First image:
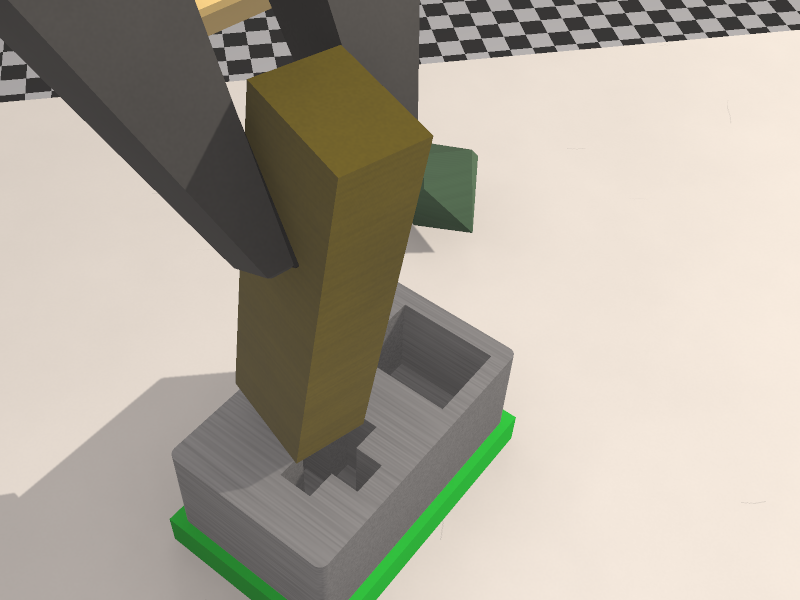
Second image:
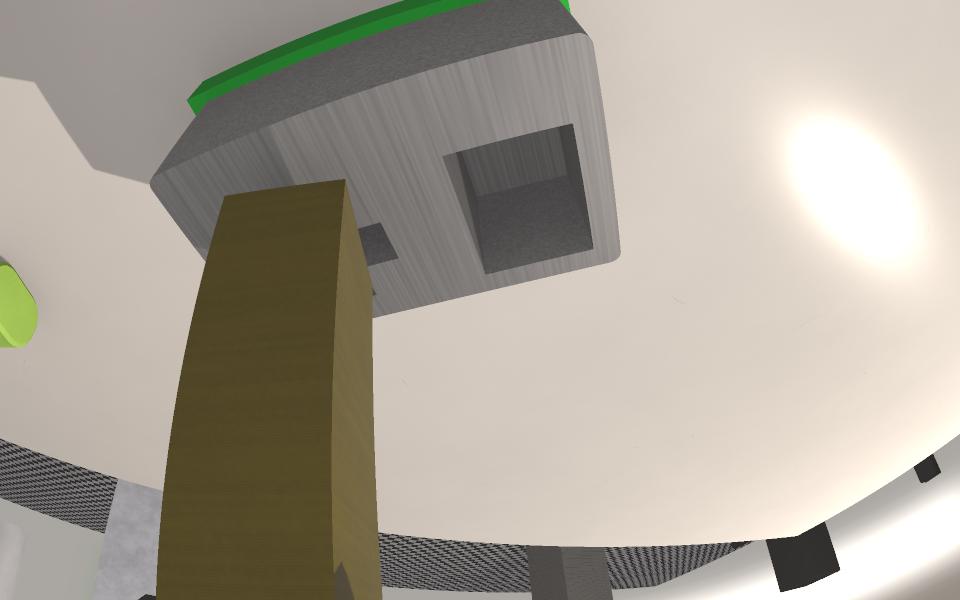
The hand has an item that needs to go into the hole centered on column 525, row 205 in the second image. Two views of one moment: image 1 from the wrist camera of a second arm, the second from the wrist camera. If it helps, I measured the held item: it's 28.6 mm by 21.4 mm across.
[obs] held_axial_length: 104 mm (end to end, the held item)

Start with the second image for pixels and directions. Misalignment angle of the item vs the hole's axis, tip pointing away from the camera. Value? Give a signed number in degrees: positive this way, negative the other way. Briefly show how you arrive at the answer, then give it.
If it were straight, the item would be seen about 42° from end-on
It's seen about 48° from end-on
Its rear end leans 48 - 42 = 6° farther from the camera, so its tip points closer to the camera
Answer: -6

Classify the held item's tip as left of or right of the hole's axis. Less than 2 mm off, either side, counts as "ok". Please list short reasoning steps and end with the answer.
Tip at (303, 244), hole at (525, 205)
Gap along the axis ≈ 9.3 mm
Pushed straight in, it lands at (312, 213)
Its miss has a component of 215.5 px left
Scale that way ≈ 5.15 px/mm
Offset = 215.5 / 5.15 = 41.8 mm
Answer: left

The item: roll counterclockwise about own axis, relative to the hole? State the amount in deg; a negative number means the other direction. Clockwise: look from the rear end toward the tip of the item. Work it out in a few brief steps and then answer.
Across its tip, its midline runs from (250, 251) to (360, 238)
Matched to the hole, that would run from (256, 259) to (355, 228)
So it's rolled about 14° clockwise
Answer: -14

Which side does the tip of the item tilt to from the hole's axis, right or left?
left
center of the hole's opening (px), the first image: (423, 354)
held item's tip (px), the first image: (299, 403)
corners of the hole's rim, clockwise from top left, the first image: (354, 353), (405, 304), (491, 356), (442, 409)
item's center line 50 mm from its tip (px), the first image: (314, 288)
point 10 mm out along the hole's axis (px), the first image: (425, 332)
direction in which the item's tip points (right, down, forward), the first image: [-0.15, 0.60, 0.78]
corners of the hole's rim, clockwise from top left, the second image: (442, 156), (572, 123), (593, 249), (485, 274)
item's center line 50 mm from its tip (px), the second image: (283, 521)
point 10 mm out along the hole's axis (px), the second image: (532, 238)
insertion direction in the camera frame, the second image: [-0.07, -0.73, 0.68]
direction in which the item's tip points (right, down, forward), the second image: [-0.12, -0.80, 0.58]
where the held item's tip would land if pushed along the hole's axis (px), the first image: (300, 423)

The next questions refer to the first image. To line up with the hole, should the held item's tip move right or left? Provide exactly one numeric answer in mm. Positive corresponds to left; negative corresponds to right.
-34.0

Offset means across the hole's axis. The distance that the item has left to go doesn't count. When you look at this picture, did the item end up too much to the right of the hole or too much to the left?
left
